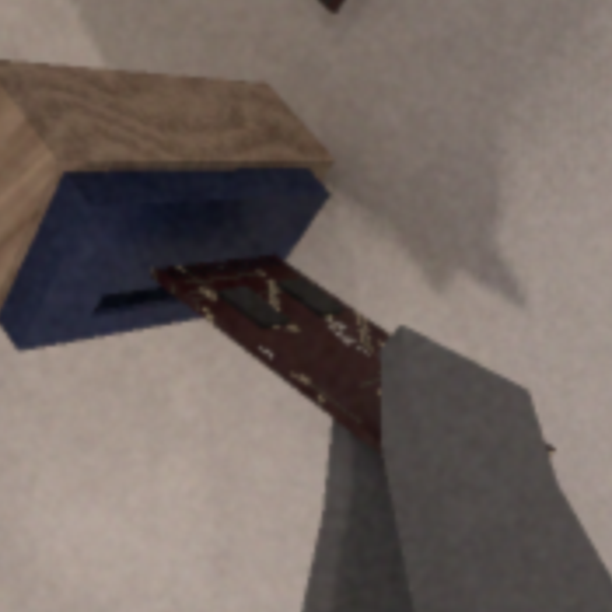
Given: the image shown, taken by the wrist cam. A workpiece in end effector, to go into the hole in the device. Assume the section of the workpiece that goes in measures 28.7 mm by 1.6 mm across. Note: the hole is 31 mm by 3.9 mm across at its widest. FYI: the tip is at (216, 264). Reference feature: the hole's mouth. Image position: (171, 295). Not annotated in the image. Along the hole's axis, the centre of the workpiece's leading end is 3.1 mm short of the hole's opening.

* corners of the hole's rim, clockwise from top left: (104, 297), (238, 278), (228, 293), (95, 314)
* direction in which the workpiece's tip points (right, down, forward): [-0.71, -0.55, 0.44]
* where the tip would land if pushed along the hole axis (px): (205, 251)
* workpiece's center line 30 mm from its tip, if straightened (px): (322, 398)
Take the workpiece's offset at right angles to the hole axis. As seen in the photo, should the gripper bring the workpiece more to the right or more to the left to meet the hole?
It should bring it more to the left.
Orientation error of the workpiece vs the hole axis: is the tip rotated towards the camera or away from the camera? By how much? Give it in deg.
away, 11°
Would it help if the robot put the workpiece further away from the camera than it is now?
Yes
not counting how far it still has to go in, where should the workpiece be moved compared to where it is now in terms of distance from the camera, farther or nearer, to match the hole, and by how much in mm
farther, 5 mm
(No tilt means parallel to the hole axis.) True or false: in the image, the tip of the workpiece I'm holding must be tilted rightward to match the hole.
True
